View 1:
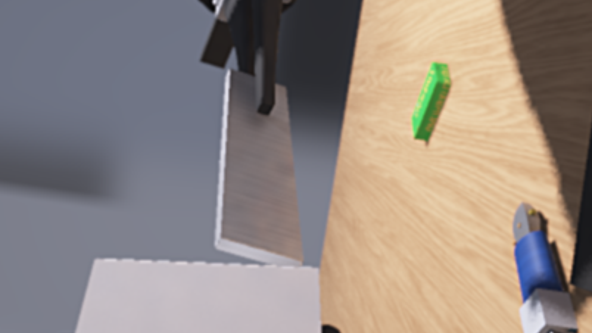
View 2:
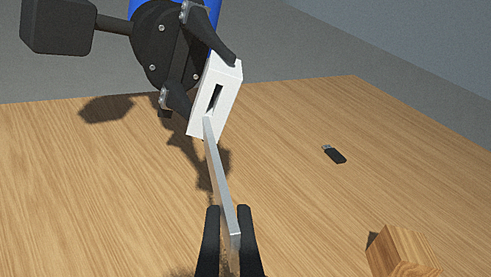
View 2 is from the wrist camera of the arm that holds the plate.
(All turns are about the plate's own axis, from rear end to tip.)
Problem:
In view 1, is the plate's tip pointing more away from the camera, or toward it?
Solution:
Toward
